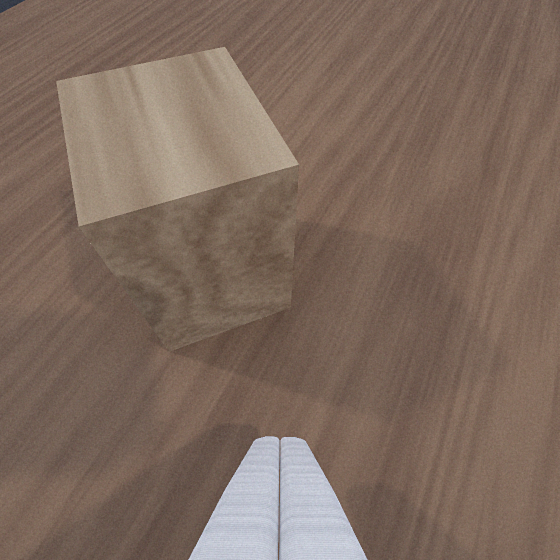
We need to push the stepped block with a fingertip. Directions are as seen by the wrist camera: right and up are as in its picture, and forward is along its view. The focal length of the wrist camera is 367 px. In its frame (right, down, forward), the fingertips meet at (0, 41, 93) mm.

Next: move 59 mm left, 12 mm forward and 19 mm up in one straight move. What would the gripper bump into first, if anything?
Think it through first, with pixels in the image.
Path of the gripper's tip: (279, 444) to (73, 358)
Height above the table: 24 mm to 24 mm
Nothing is in the way.
Answer: Nothing

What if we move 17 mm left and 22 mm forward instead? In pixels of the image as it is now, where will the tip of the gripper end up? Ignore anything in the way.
(224, 413)
